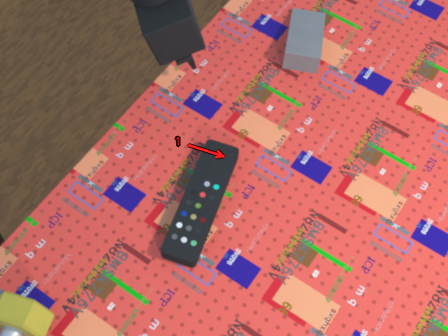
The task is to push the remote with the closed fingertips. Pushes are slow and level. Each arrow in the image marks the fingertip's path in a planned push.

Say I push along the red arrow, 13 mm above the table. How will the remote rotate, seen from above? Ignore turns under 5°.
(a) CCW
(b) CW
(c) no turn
b
